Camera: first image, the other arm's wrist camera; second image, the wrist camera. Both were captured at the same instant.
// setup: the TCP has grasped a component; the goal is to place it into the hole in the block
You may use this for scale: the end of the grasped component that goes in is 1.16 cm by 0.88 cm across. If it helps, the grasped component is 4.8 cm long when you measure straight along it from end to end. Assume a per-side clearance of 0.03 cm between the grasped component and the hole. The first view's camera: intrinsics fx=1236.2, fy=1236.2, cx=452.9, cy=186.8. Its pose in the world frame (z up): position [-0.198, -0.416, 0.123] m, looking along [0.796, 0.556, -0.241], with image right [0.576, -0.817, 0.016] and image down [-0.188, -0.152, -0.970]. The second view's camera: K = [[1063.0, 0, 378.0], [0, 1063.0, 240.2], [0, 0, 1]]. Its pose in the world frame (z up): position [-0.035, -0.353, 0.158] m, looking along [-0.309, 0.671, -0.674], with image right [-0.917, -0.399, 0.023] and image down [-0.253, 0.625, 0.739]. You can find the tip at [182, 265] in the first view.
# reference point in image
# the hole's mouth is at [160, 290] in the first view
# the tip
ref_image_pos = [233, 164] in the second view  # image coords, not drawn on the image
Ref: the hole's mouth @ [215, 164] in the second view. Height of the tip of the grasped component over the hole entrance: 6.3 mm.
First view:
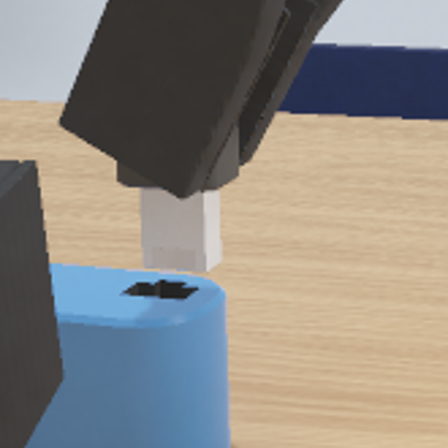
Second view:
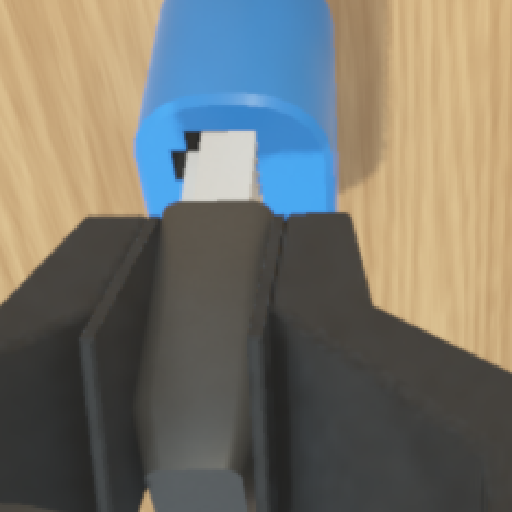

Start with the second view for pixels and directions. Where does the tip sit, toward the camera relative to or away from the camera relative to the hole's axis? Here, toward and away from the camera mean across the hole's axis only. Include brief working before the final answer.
The second view: tip at [233, 164], hole at [215, 164]
The first view: tip at [182, 265], hole at [160, 290]
Let g be the gap along the axis, d the offset away from the second view's camera, and s the offset to the right in the second view
s ≈ 2.3 mm
In the second view it looks -0.3 mm out along the axis: 0.69 g + 0.72 d - 0.01 s = -0.3
In the first view it looks 3.9 mm across the axis (right is positive): -0.81 d - 0.59 s = 3.9
Solving: g = 6.4 mm, d = -6.5 mm
So: Toward
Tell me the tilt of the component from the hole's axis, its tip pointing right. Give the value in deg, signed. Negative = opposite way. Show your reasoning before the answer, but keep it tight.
Tip at [233, 164]
30 mm back along its center line: [214, 353]
If it were straight, that would be at [214, 353]
The difference has a component of 0.0 px right
At about 9.23 px/mm, that's 0.0 / 9.23 = 0.0 mm
Its back end leans asin(0.0 / 30) = 0° that way
So: 0
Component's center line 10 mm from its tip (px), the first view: [180, 209]
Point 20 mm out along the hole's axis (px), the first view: [155, 181]
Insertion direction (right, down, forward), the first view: [-0.02, 0.97, 0.24]
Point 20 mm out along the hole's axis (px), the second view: [202, 276]
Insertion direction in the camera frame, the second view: [-0.02, -0.74, 0.67]
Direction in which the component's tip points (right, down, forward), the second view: [-0.02, -0.74, 0.67]
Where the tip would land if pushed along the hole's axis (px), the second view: [236, 131]
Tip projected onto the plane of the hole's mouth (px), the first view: [183, 299]
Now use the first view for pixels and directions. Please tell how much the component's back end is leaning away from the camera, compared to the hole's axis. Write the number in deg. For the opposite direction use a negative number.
0
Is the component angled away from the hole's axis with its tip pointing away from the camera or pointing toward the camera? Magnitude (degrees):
0°
